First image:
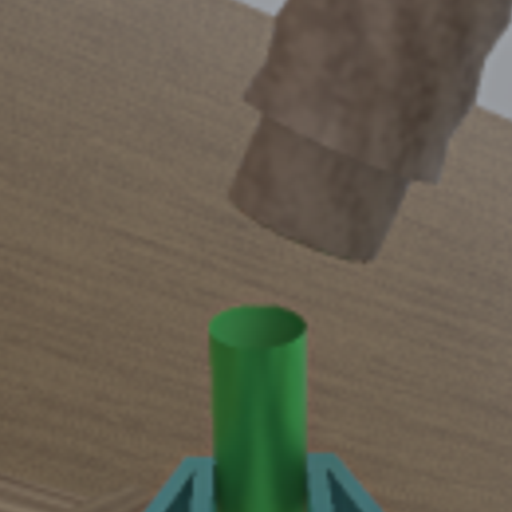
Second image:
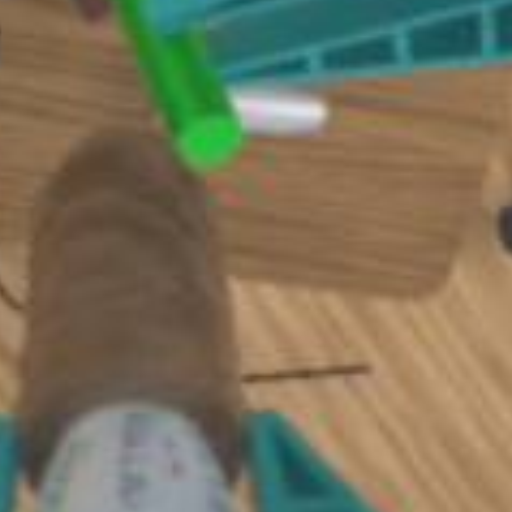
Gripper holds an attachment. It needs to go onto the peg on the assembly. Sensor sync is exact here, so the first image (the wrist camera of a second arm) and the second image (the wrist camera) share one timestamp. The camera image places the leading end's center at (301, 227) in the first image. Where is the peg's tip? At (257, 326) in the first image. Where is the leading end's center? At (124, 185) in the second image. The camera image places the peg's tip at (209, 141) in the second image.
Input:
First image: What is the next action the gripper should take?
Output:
Tilt the attachment's rear end 24 degrees left and 10 degrees to the near side, pivoting on its leading end. Move the attachment 4.1 mm left and 11.2 mm to the near side. Then push it straight on.
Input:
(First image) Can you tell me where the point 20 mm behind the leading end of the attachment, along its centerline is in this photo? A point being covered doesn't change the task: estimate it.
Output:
(385, 35)
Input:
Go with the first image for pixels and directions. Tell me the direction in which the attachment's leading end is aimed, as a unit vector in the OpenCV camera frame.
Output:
[-0.39, 0.92, 0.08]
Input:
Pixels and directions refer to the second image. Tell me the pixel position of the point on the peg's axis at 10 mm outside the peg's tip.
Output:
(237, 205)
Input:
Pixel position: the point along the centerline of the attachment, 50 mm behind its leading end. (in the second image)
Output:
(132, 489)
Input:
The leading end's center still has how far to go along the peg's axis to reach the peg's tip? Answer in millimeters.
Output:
4.8 mm
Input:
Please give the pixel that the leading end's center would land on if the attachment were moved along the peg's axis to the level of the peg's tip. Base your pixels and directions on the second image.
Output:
(113, 154)
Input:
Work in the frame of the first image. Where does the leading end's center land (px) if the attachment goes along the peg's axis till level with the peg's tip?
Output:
(301, 272)
